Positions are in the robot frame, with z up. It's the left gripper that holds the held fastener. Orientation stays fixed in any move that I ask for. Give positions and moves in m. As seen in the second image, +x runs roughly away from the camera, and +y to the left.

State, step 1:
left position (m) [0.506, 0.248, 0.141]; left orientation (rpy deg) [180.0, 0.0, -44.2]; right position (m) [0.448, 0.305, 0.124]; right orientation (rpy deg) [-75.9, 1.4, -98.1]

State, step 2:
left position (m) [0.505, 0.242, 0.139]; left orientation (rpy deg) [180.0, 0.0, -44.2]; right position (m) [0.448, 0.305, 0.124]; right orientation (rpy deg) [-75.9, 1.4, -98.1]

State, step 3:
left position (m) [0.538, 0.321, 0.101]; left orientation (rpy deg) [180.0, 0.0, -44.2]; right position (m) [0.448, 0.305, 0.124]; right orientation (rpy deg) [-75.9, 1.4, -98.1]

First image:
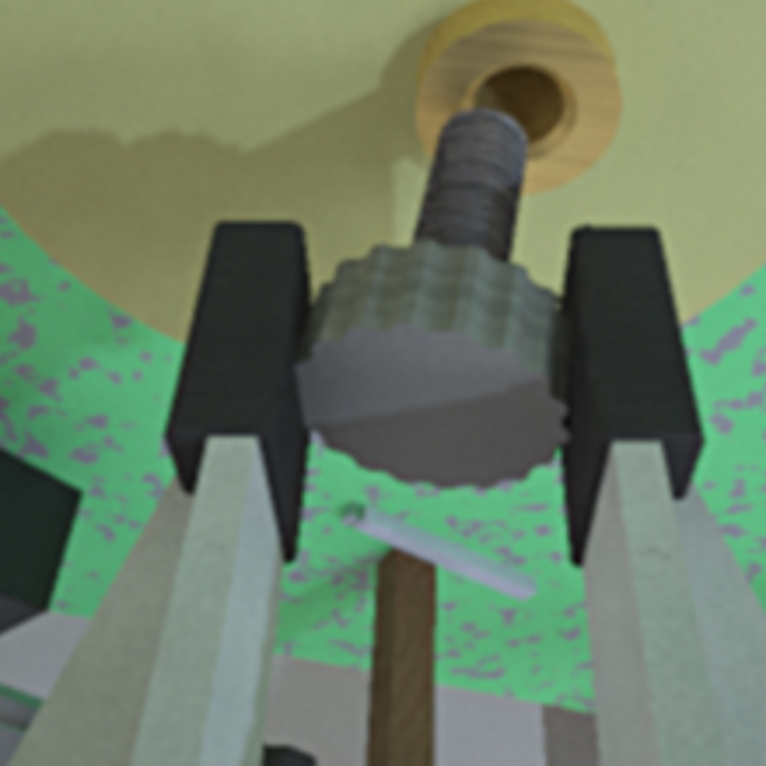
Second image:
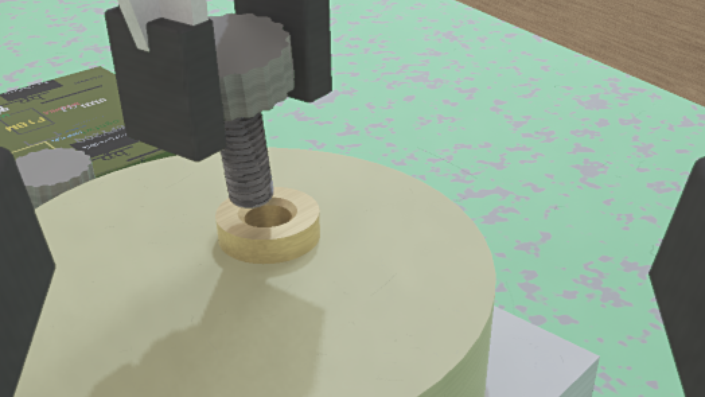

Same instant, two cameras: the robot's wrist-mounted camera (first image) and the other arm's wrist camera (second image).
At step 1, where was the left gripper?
[0.506, 0.248, 0.141]
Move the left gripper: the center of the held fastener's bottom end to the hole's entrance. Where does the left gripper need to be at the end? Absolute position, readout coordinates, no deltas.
[0.541, 0.317, 0.094]
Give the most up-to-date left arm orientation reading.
[180.0, 0.0, -44.2]
